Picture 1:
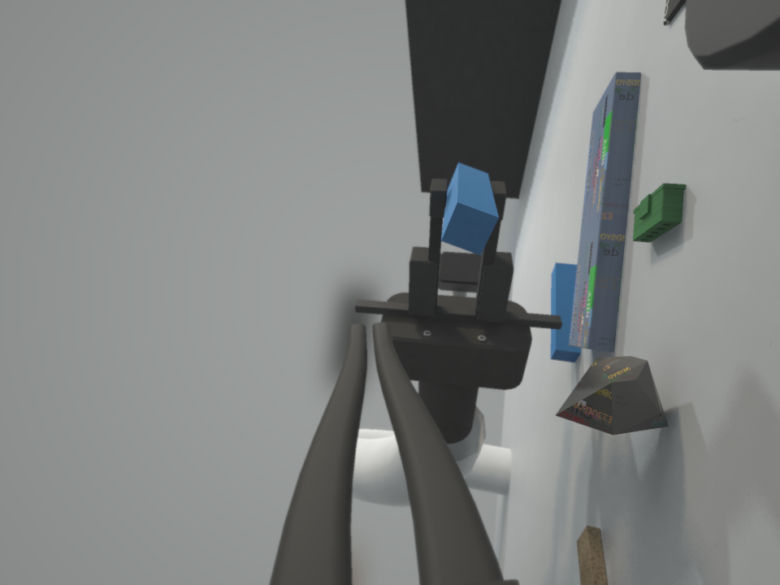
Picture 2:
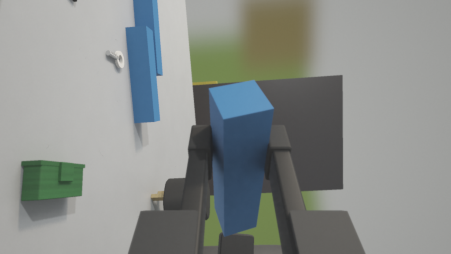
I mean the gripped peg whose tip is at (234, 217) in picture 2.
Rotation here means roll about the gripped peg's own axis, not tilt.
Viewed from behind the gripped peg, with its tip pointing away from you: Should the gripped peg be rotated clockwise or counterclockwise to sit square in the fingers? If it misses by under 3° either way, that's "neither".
Clockwise
